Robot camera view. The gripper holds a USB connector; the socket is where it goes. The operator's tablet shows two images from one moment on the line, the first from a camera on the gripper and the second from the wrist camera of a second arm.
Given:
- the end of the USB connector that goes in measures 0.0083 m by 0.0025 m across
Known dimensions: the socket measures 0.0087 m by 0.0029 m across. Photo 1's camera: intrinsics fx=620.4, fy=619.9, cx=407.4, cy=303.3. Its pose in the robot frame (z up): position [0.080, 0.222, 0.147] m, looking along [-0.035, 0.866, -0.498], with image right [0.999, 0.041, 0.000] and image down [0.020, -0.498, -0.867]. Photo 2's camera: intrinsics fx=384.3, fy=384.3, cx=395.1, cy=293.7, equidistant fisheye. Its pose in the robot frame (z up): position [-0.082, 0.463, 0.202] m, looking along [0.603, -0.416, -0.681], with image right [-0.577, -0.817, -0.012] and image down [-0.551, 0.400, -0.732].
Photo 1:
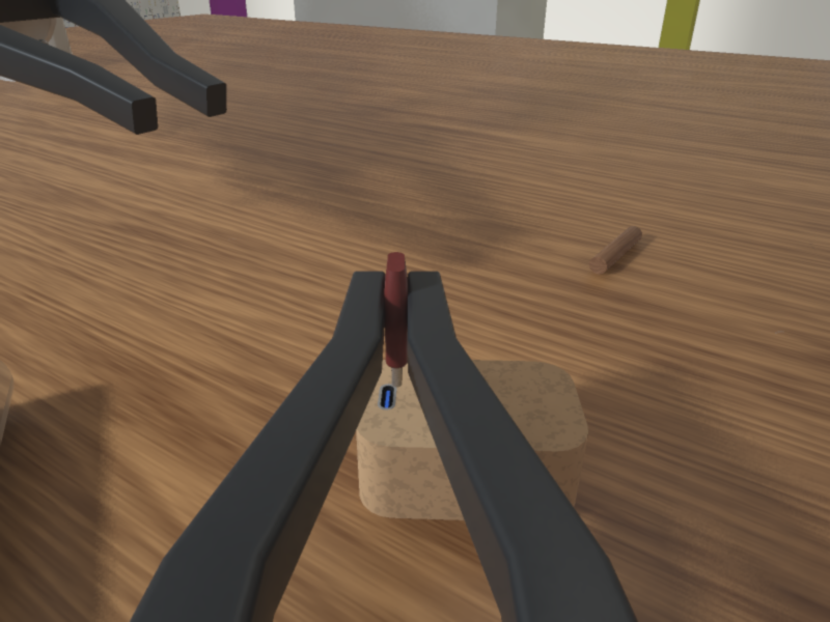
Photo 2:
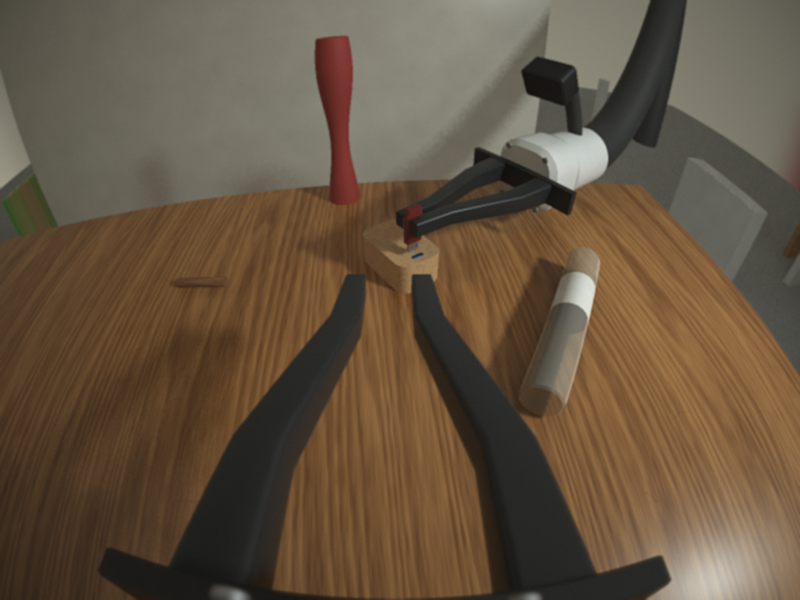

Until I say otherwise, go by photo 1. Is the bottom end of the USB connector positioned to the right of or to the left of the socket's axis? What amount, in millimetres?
Right, 2.4 mm

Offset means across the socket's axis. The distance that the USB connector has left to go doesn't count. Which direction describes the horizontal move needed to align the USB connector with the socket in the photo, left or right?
Left

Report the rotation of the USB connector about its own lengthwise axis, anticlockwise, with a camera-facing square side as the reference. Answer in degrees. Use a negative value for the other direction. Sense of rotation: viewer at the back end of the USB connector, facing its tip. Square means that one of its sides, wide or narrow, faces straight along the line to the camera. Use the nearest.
-1.2

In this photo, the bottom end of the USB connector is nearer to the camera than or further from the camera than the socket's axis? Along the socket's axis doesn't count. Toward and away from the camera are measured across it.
Further

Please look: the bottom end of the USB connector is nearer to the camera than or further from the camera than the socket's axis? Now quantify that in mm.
Further, 1.9 mm
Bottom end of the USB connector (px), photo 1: (397, 377)
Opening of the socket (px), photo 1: (387, 396)
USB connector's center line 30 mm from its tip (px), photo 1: (395, 265)
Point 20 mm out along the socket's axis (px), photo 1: (385, 326)
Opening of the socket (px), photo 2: (417, 255)
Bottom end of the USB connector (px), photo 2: (412, 249)
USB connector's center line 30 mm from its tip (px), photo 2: (413, 208)
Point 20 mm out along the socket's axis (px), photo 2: (418, 229)
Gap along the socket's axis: 4.3 mm
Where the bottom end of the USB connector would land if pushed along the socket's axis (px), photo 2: (412, 255)
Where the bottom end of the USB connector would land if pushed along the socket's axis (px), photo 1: (397, 391)
